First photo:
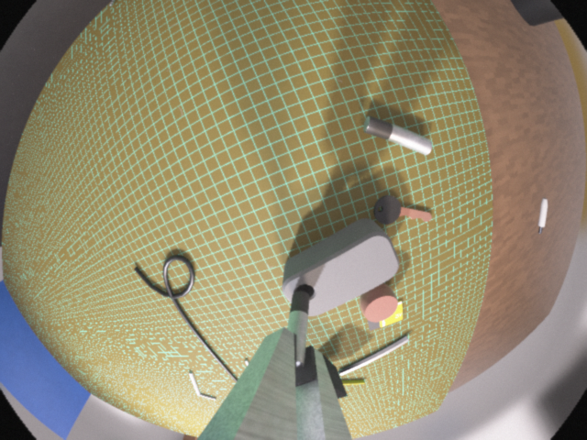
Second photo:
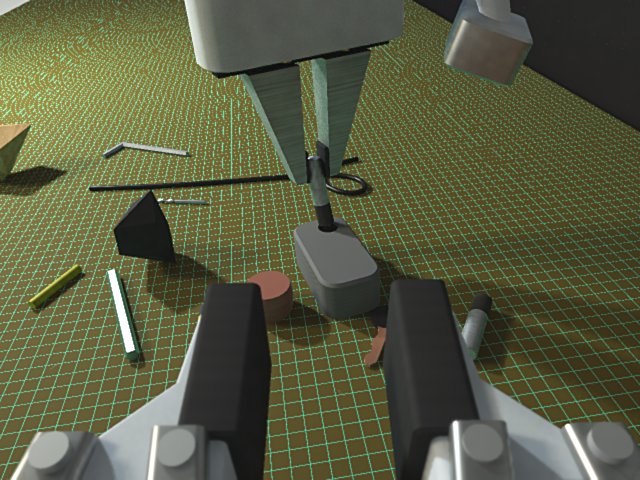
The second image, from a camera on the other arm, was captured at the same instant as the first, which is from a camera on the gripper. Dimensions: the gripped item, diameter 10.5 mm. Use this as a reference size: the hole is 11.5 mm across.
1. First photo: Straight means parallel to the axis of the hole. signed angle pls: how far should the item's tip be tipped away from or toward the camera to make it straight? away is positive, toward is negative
+10°
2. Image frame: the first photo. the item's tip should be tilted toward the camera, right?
no
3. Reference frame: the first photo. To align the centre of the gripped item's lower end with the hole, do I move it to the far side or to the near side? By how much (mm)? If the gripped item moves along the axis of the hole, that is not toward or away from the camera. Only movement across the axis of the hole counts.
2 mm to the near side
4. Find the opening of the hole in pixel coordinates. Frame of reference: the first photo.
x=305, y=292
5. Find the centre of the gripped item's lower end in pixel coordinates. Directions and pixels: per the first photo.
x=300, y=296
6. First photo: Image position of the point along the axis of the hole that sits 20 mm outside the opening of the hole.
x=306, y=316
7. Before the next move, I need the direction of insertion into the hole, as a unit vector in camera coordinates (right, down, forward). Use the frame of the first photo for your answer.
[0.02, -0.33, 0.94]
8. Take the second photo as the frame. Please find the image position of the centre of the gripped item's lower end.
x=326, y=222
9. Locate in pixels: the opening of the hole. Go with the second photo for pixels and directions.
x=328, y=226
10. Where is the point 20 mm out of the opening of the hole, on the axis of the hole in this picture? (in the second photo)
x=326, y=199
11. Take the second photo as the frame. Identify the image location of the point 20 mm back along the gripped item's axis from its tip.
x=319, y=194
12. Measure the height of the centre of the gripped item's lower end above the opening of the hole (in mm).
1
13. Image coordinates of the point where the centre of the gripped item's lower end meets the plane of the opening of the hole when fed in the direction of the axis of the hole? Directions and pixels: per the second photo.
x=326, y=224
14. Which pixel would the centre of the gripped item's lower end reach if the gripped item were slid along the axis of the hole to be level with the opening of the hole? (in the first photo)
x=300, y=295
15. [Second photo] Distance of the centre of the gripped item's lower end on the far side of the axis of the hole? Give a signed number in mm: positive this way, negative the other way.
+3
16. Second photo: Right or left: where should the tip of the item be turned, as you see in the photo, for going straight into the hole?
left
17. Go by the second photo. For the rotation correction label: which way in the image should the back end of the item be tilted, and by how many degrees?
Right, 9°
